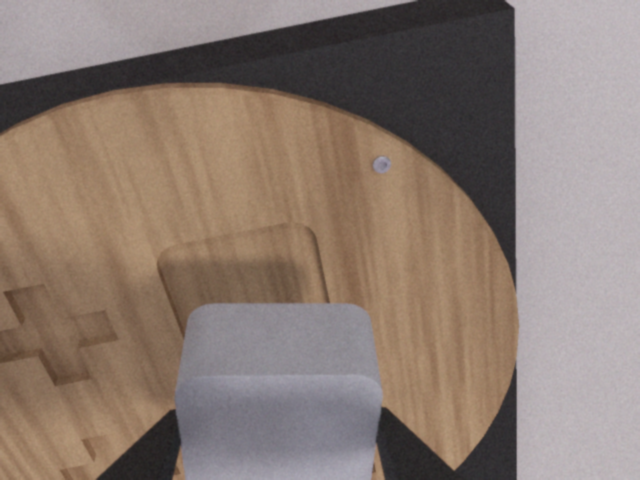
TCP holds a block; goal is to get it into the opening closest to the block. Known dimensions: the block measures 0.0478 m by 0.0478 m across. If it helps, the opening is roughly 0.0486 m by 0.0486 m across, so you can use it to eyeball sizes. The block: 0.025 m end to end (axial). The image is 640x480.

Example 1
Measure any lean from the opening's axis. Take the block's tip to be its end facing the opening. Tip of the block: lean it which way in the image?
Left
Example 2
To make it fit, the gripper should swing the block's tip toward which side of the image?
Left
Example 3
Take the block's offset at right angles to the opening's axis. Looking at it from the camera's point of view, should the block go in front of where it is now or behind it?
front
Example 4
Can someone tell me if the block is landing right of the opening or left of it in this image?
It's landing right of it.
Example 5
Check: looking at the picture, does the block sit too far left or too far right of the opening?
Too far right
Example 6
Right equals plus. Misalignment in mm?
8 mm
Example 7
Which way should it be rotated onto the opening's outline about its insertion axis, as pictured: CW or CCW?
CCW
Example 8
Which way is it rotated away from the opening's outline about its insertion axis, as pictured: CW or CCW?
CW
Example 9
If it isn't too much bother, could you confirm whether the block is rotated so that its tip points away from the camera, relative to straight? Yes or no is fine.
No
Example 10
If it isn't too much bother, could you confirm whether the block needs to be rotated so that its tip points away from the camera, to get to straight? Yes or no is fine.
Yes
